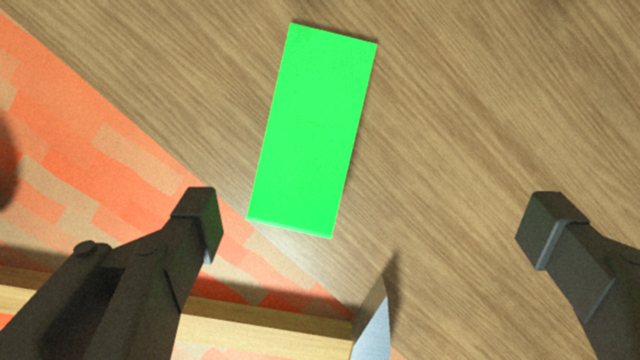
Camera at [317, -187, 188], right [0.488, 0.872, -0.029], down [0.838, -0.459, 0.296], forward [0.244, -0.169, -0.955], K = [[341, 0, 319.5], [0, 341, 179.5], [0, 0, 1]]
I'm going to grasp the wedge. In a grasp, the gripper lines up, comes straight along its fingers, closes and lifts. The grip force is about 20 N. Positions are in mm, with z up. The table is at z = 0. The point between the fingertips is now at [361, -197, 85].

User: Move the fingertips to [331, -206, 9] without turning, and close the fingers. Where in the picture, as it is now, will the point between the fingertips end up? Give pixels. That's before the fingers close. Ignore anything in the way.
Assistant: [312, 117]

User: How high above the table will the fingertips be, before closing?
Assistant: 9 mm

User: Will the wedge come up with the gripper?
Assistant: Yes.
